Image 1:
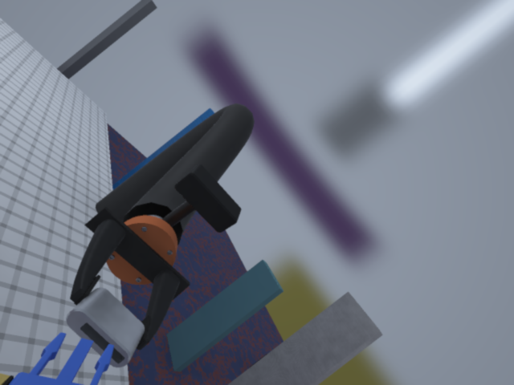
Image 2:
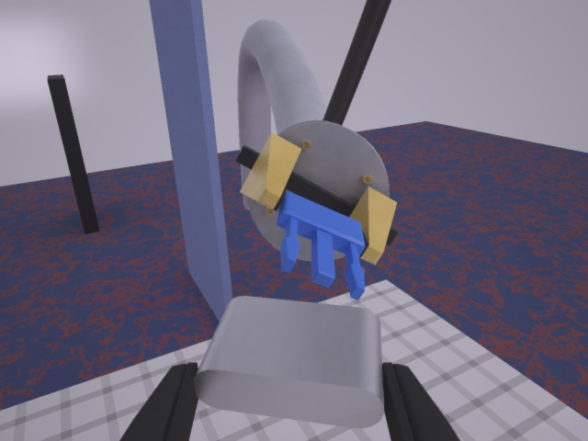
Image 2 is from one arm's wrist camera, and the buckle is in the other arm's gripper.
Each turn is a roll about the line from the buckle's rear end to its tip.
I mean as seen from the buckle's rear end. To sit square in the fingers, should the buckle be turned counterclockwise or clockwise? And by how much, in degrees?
counterclockwise, 3°

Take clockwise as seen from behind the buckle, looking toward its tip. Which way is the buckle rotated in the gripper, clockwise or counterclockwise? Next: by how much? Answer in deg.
clockwise, 3°

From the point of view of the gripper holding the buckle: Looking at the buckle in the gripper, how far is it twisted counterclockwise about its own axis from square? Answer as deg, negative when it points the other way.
-3

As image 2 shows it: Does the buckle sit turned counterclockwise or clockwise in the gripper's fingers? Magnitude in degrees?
counterclockwise, 3°
